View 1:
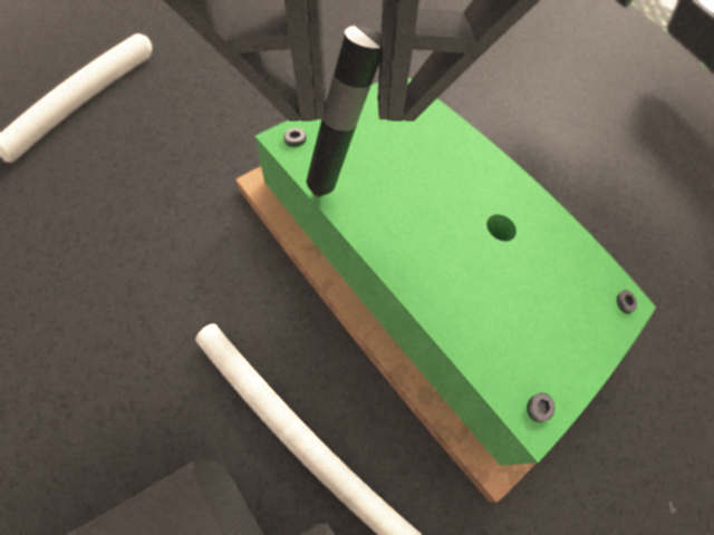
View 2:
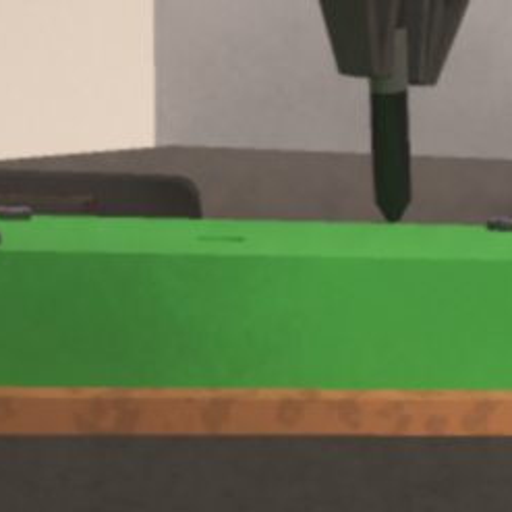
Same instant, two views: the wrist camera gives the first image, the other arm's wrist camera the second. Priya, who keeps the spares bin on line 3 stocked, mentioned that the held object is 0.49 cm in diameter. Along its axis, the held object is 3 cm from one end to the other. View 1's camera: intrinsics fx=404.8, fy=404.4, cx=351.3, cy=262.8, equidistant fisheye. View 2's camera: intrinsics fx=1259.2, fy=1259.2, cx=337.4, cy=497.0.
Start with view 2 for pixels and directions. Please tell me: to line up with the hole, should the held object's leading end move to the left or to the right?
Left

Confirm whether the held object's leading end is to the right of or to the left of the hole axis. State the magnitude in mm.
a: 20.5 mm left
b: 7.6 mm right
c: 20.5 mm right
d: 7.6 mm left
c

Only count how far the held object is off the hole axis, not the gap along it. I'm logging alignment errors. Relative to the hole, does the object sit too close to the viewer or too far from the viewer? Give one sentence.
It sits too far from the viewer.

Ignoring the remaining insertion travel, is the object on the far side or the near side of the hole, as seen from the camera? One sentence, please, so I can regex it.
It is on the far side.

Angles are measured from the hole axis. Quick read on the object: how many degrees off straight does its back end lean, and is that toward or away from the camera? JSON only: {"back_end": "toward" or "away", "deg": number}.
{"back_end": "toward", "deg": 10}

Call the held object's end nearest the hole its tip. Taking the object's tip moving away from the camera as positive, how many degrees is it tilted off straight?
10°
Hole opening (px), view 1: (501, 227)
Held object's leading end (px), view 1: (317, 194)
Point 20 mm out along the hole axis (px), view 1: (551, 144)
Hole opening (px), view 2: (221, 238)
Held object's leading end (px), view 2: (393, 222)
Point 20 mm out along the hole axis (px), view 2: (222, 47)
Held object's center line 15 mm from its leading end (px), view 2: (388, 102)
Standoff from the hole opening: 0.3 mm
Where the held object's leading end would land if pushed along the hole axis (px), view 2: (393, 224)
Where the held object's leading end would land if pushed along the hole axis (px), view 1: (317, 195)
